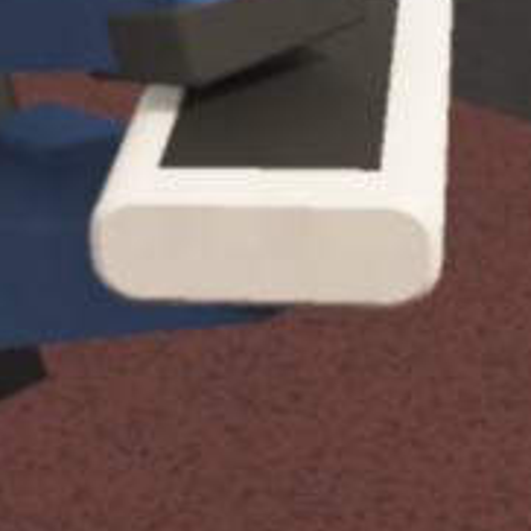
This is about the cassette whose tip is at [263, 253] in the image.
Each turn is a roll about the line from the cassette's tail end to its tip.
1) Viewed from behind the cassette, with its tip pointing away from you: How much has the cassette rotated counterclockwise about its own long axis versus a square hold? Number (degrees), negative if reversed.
13
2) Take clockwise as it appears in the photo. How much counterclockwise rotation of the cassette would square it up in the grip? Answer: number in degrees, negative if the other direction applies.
13
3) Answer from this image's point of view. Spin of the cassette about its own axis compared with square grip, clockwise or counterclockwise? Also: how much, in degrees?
13° clockwise
